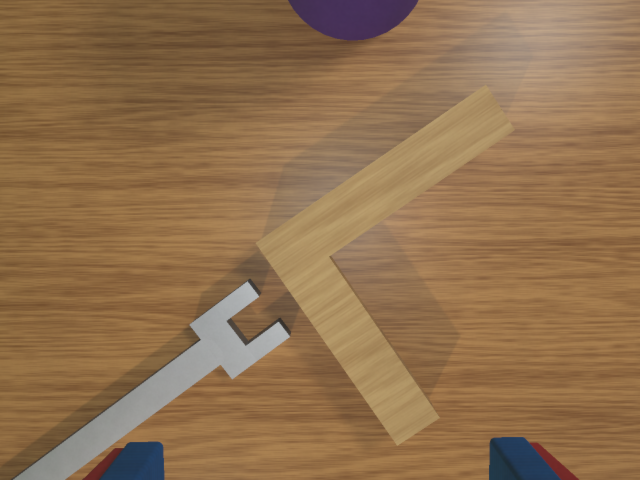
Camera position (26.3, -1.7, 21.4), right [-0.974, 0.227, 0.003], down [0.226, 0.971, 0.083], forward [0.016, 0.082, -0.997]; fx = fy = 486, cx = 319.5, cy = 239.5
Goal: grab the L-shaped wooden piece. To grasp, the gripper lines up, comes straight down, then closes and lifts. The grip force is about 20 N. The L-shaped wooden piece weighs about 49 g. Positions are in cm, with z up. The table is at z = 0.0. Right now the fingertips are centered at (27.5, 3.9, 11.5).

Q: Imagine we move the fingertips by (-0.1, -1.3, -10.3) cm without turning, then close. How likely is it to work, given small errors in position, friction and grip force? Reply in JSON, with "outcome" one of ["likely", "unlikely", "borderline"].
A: {"outcome": "likely"}

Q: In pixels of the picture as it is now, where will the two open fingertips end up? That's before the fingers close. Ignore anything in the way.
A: (237, 307) and (400, 305)

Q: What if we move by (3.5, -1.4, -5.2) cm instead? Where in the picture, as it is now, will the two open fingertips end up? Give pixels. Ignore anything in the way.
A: (97, 366) and (314, 363)

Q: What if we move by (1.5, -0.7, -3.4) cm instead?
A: (143, 396) and (388, 393)

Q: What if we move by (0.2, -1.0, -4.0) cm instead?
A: (193, 368) and (428, 365)
